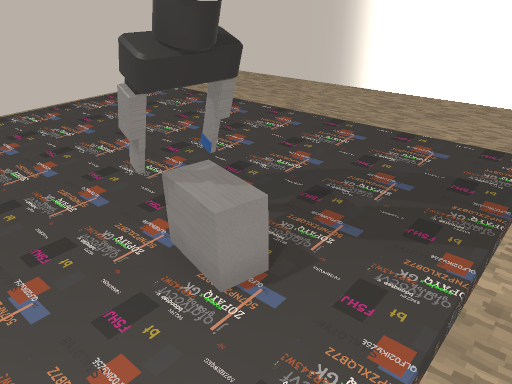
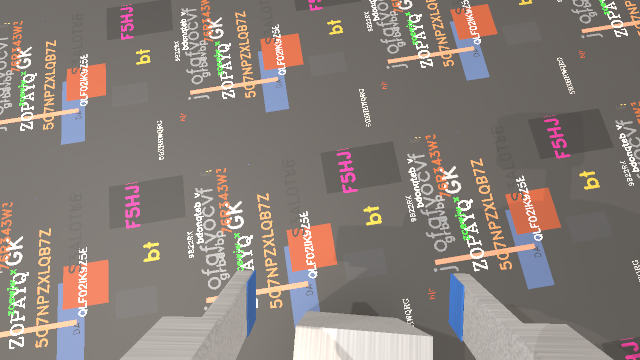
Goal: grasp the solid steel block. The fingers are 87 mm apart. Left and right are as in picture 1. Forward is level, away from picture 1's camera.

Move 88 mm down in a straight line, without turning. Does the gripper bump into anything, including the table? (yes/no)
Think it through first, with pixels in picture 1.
Path of the gripper's tip: (174, 157) to (182, 219)
Height above the table: 103 mm to 15 mm
Nothing is in the way.
Answer: no
